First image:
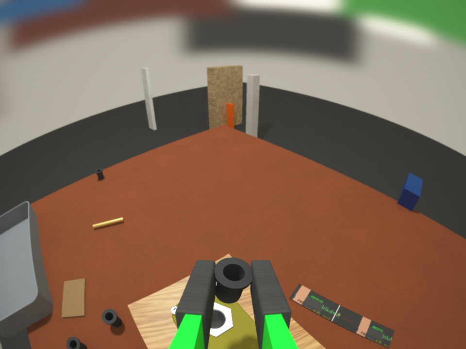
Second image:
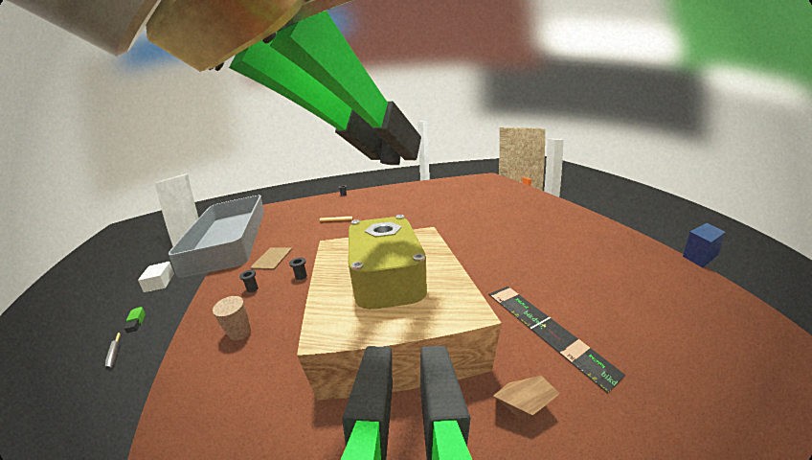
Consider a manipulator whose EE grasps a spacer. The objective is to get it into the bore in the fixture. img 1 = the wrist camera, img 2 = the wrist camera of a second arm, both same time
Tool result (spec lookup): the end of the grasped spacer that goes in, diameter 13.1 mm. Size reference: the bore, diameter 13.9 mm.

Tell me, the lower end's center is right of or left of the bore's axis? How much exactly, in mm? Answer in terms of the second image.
8.4 mm right

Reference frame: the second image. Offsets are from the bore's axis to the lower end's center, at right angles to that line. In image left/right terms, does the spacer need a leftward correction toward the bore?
Yes

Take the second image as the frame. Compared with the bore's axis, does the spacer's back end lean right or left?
right

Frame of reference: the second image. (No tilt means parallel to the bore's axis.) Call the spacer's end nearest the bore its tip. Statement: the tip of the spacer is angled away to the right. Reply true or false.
false

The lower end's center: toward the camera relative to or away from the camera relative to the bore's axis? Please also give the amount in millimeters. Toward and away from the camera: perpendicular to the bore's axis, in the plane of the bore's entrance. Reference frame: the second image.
5.7 mm toward
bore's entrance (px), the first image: x=214, y=318
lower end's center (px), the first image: x=228, y=292
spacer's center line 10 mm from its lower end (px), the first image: x=231, y=282
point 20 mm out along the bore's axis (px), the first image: x=212, y=309
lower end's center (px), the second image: x=389, y=163
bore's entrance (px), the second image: x=383, y=228
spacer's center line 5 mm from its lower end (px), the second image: x=390, y=156
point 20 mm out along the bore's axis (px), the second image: x=380, y=202
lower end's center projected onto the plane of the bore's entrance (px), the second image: x=395, y=230
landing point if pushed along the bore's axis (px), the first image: x=229, y=319

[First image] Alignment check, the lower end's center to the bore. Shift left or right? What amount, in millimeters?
9.9 mm left

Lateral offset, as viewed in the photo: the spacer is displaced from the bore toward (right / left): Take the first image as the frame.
Right
